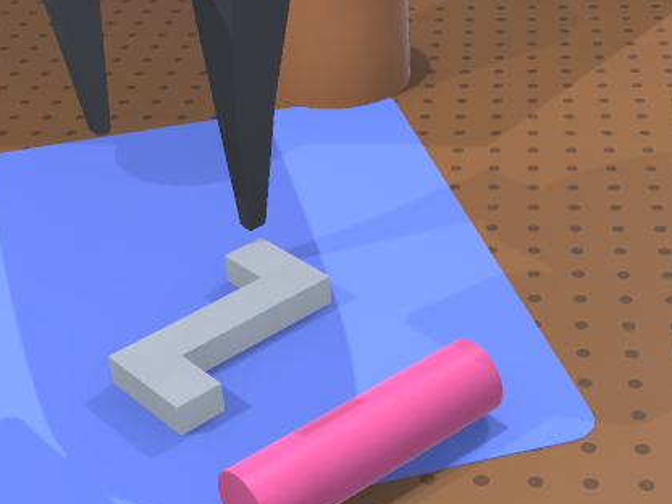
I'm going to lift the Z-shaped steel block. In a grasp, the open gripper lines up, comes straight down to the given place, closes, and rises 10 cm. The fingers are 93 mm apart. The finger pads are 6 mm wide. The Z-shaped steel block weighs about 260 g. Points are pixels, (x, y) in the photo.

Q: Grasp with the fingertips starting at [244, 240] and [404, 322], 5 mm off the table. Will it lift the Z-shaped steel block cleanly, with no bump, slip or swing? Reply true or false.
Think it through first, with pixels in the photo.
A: Way in: clear.
The fingers overlap it by 7 mm from their tips.
They meet a corner or a slope.
That's too steep for friction to hold.
Answer: false
